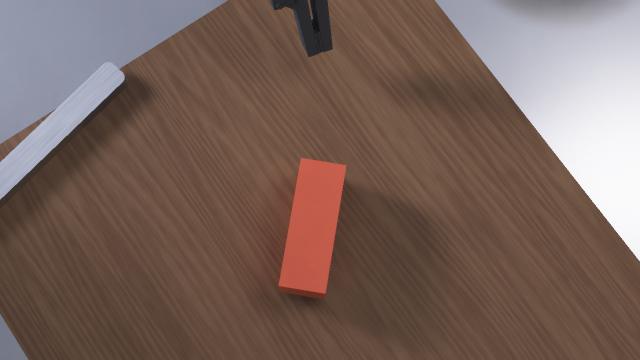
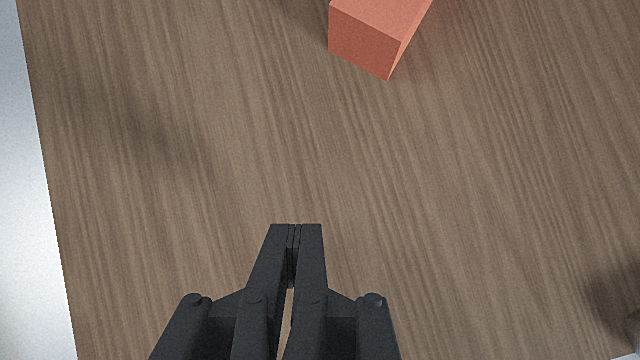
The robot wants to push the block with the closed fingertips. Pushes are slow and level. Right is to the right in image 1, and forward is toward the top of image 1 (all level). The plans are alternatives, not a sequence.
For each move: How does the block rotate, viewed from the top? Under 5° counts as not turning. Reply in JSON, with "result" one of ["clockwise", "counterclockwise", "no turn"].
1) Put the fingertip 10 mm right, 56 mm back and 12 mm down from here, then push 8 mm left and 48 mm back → {"result": "no turn"}
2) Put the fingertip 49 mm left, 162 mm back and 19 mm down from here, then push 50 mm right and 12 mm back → {"result": "counterclockwise"}
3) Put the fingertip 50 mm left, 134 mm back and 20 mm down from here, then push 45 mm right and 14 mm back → {"result": "counterclockwise"}
